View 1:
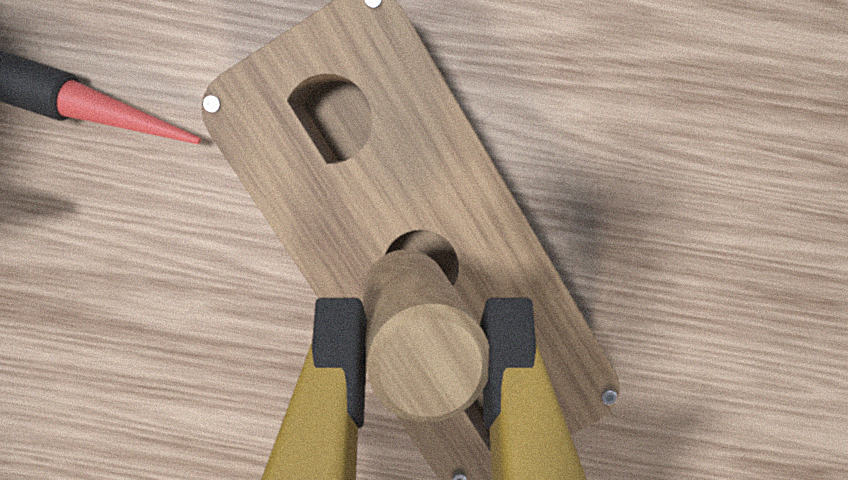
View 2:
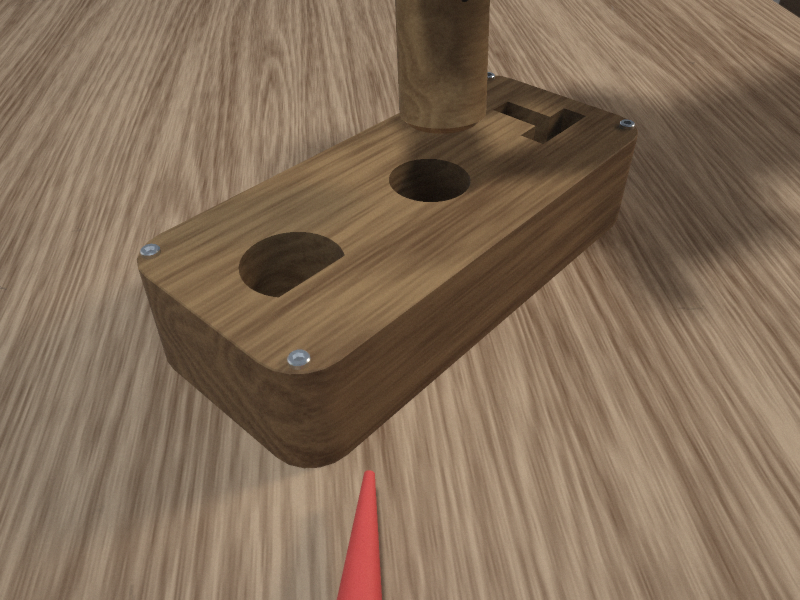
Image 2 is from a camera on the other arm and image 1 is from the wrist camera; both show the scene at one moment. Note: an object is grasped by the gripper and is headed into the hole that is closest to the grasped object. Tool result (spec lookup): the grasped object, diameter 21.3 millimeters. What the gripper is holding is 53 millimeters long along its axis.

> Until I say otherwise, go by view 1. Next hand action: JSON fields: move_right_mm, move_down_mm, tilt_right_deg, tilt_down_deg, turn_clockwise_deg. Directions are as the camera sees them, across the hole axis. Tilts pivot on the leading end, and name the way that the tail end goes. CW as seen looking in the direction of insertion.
{"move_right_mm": 4.1, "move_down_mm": -1.5, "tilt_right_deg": -7, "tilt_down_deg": 0, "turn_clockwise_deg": 0}
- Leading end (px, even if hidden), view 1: (404, 289)
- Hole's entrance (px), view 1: (420, 267)
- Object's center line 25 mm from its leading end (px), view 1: (414, 318)
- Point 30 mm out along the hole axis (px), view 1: (420, 295)
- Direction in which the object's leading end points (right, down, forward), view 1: [-0.12, -0.17, 0.98]
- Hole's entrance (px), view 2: (429, 179)
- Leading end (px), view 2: (442, 120)
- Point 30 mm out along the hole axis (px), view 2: (433, 71)
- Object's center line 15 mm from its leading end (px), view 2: (442, 58)
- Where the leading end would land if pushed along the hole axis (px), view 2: (439, 186)
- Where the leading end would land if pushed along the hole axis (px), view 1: (406, 272)
